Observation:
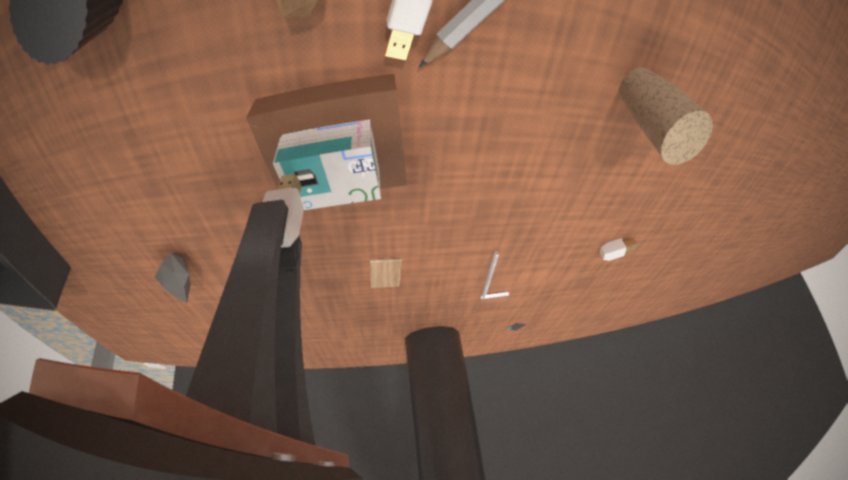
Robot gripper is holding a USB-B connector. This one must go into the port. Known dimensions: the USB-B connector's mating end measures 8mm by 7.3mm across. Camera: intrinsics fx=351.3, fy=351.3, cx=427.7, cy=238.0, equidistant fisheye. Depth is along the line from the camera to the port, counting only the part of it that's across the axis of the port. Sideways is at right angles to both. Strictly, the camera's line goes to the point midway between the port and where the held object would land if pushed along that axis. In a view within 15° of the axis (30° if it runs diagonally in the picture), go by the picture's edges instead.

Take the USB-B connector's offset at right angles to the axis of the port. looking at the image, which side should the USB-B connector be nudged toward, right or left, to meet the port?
right
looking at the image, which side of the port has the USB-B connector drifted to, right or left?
left
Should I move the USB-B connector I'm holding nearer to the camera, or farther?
I should move it nearer.
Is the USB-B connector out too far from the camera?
Yes
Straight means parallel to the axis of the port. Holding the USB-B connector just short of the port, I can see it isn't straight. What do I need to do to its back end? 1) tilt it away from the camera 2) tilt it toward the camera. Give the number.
1
